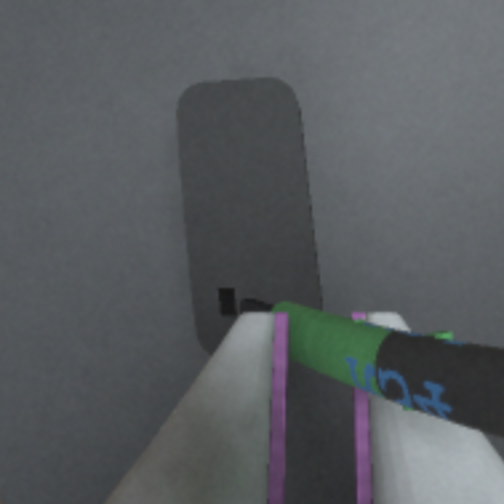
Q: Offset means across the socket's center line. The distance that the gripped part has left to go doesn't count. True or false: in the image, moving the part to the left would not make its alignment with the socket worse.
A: True
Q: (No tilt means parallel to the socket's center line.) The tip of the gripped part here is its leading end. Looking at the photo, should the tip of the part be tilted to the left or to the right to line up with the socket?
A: To the right.
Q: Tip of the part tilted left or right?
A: Left
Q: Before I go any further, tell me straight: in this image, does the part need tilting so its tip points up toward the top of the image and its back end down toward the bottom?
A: Yes
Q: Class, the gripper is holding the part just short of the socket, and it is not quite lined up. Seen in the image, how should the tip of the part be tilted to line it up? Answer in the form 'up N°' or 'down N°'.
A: up 4°
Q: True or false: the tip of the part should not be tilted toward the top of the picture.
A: False
